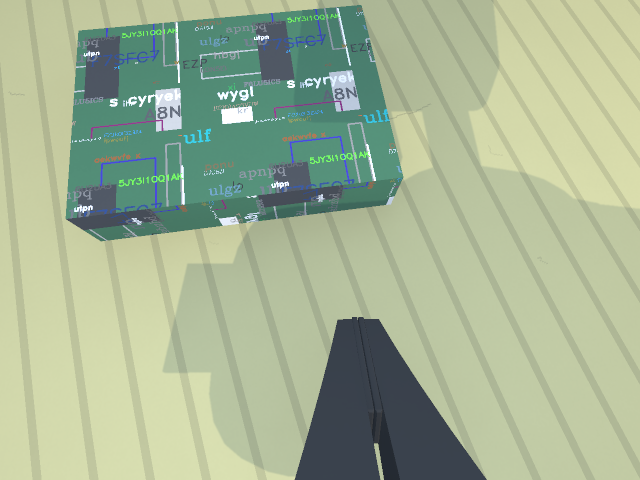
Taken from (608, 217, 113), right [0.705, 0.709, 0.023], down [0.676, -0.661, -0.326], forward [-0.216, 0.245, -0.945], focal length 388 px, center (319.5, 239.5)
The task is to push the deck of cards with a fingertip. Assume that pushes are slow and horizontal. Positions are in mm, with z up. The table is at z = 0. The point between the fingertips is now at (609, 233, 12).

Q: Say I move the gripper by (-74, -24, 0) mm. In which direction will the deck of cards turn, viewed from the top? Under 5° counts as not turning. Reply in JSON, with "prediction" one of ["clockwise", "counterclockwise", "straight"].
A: {"prediction": "clockwise"}
